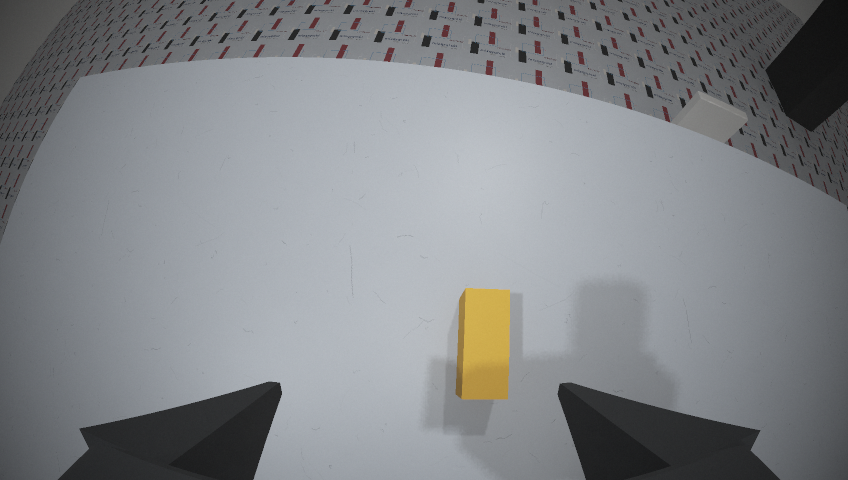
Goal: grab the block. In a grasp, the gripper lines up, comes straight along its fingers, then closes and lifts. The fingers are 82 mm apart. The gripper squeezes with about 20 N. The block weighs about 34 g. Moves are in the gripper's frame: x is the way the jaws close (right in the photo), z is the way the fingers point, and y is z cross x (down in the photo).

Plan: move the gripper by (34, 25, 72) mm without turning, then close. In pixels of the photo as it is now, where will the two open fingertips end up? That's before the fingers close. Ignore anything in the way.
(406, 353) and (565, 348)

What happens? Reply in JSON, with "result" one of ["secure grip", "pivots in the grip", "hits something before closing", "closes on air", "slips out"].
{"result": "secure grip"}
